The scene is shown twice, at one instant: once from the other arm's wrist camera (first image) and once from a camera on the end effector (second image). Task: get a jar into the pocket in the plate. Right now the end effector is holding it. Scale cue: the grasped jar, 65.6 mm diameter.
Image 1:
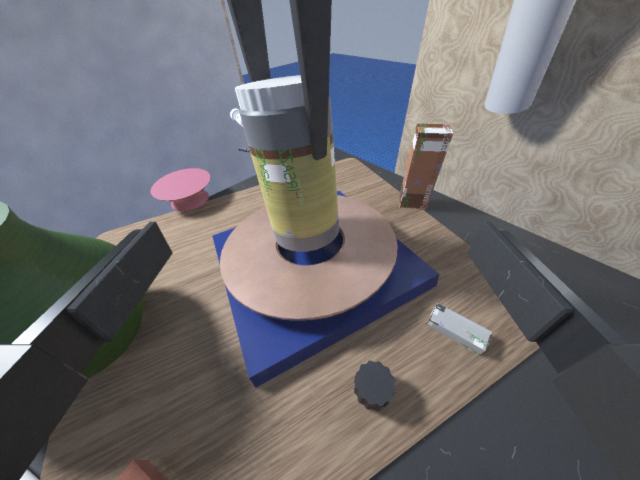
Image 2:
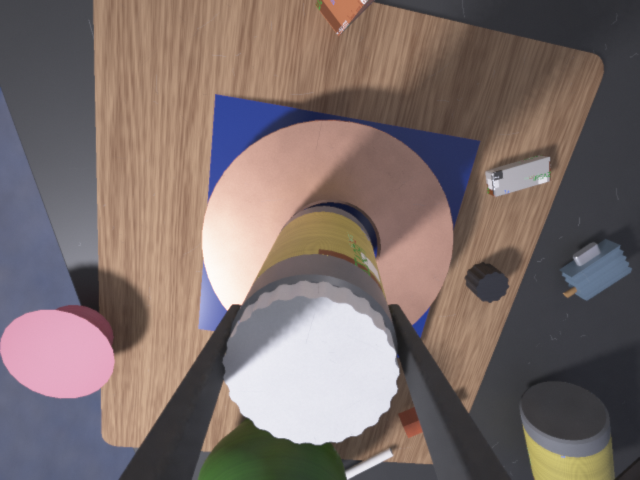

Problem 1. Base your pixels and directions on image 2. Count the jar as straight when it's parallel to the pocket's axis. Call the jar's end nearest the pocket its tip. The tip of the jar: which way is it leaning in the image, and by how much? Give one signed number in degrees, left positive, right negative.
-3°
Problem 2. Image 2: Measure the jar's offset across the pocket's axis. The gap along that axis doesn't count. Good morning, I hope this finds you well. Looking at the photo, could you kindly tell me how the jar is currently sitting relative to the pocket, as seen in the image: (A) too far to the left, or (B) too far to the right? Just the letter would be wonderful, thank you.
A
